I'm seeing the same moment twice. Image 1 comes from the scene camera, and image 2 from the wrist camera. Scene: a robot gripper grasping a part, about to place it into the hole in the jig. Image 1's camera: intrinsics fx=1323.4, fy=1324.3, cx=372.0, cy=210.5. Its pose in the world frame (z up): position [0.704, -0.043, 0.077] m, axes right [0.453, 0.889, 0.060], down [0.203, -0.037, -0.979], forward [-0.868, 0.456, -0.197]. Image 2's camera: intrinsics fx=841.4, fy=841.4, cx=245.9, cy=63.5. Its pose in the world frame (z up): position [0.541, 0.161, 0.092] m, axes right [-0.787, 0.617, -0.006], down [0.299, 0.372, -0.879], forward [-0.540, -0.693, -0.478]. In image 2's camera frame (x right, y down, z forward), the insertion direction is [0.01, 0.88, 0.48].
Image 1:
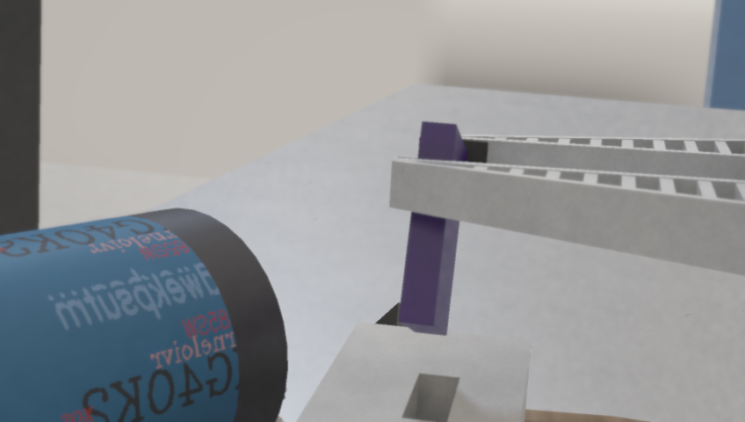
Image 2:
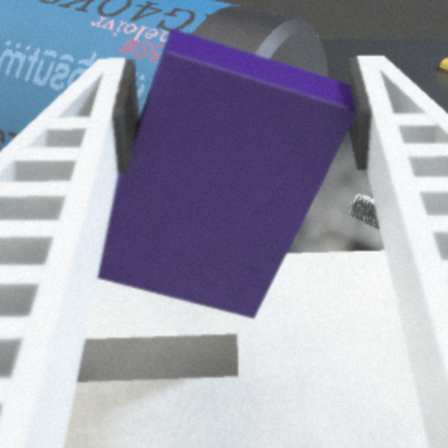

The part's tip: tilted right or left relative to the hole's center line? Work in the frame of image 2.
left
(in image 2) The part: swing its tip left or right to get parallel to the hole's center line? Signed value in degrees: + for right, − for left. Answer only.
20
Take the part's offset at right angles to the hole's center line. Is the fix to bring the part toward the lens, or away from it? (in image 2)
Toward the lens, 2.6 mm.
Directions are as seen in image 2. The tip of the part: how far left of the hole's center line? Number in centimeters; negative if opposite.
-0.43
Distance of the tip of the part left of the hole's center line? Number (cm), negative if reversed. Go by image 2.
-0.43
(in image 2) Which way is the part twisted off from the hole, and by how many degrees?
Clockwise, 2°
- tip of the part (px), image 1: [423, 329]
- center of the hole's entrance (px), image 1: [432, 396]
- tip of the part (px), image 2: [173, 282]
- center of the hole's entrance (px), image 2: [149, 357]
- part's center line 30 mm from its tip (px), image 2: [242, 118]
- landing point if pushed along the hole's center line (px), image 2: [177, 341]
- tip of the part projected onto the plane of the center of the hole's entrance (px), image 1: [419, 388]
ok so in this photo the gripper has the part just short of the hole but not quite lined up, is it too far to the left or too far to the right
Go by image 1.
too far to the left
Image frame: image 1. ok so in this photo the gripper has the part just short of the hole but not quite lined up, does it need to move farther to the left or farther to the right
farther to the right
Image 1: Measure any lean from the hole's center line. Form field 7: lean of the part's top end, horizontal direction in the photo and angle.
Right, 3°
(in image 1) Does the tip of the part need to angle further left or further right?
Further right
